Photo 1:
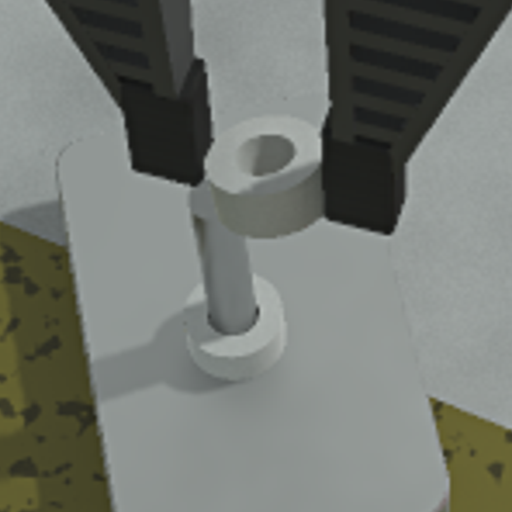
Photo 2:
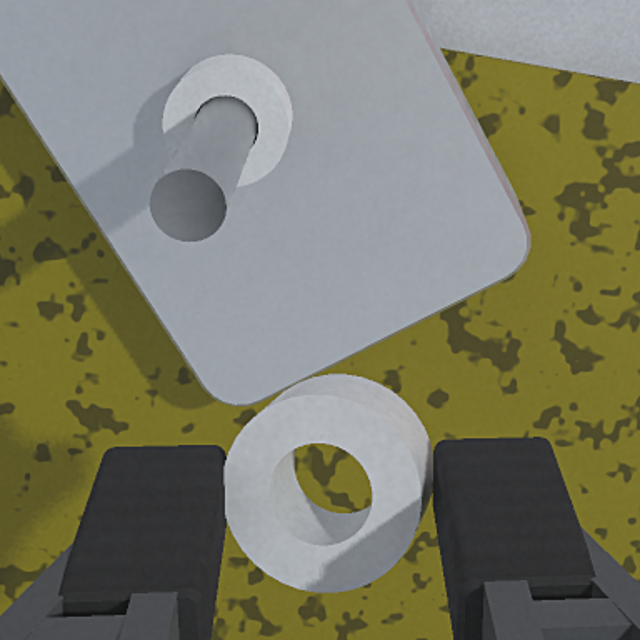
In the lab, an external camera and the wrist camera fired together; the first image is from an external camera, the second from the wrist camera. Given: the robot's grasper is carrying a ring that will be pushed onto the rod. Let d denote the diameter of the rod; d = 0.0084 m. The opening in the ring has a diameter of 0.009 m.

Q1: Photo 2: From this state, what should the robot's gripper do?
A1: Swing the ring's back end 13° right and 10° away from the camera, pivoting on its leading end. Move the ring 21 mm left and 11 mm towards the camera. Then slide it straight on.
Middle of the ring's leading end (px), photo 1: [275, 199]
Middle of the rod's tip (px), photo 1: [213, 198]
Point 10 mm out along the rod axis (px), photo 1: [208, 164]
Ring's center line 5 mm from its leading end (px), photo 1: [268, 173]
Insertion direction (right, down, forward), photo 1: [-0.03, 0.53, 0.85]
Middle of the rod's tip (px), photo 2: [188, 205]
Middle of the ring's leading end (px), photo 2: [341, 466]
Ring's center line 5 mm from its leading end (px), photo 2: [329, 482]
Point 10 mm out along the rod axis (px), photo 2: [174, 234]
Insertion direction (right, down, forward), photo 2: [-0.05, -0.33, 0.94]
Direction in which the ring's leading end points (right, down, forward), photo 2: [0.13, -0.11, 0.98]
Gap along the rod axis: 30 mm
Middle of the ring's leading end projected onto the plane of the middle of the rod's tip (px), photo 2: [347, 336]
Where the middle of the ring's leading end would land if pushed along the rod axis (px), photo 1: [288, 304]
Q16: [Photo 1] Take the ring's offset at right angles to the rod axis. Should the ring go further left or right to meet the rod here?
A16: left
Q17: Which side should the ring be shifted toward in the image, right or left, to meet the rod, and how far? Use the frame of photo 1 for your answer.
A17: Left, 9 mm
